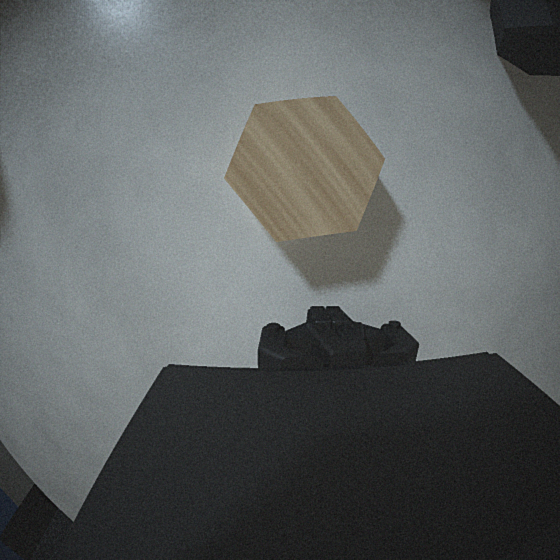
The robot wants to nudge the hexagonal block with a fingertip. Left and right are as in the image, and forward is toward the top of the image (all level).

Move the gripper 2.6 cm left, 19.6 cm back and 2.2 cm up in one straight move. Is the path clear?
Yes.
